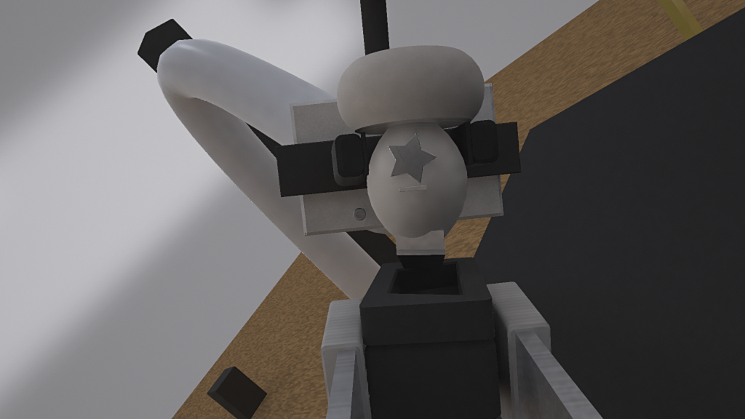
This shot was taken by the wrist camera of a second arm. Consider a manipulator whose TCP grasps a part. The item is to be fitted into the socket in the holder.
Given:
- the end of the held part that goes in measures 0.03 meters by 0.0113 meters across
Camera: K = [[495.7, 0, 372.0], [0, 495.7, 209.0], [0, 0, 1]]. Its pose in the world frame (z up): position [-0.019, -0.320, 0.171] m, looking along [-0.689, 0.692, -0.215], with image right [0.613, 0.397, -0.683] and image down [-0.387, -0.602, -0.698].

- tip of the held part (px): [423, 260]
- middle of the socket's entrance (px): [426, 277]
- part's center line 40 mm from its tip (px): [410, 103]
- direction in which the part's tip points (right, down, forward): [0.09, 0.99, 0.07]
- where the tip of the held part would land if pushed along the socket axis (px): [424, 267]
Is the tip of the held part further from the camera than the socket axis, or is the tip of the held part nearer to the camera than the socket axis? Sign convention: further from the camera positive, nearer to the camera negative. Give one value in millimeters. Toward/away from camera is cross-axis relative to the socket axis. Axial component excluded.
12.9
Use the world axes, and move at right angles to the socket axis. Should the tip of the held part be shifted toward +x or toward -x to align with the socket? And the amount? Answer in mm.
+x, 7.9 mm
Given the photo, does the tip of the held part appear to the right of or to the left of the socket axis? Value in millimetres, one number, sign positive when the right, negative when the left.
-0.2
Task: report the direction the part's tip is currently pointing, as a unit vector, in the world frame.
[-0.38, -0.52, -0.77]
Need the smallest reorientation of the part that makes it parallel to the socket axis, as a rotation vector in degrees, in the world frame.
[0, 0, 0]
